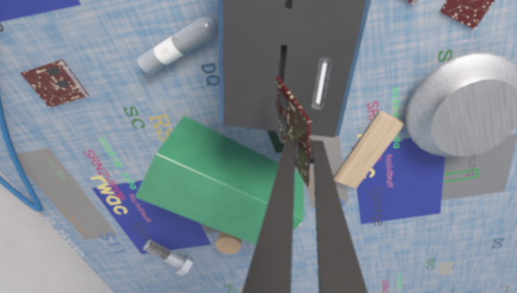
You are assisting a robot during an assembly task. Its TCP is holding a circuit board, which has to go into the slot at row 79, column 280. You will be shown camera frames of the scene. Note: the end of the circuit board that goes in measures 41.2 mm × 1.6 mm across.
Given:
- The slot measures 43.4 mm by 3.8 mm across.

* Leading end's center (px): (278, 107)

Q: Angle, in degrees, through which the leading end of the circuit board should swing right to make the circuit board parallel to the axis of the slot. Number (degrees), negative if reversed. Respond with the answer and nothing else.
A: +21

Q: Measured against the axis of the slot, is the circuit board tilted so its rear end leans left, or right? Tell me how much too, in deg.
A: 21° right

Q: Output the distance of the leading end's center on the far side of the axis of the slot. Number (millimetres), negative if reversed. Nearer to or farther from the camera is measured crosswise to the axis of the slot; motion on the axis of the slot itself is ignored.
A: +12.4
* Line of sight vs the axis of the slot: 21°
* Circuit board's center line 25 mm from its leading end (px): (291, 129)
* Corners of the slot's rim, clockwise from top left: (281, 44), (287, 45), (280, 110), (275, 109)
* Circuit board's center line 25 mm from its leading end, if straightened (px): (275, 127)

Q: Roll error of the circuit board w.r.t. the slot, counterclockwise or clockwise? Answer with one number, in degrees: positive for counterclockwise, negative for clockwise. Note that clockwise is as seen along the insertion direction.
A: +8

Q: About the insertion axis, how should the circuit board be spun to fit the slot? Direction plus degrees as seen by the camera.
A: CW 8°
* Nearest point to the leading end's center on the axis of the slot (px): (279, 88)
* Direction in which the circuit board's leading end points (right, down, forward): [-0.37, -0.55, 0.75]
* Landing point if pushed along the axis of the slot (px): (279, 97)
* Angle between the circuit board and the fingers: 21°
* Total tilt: 21°
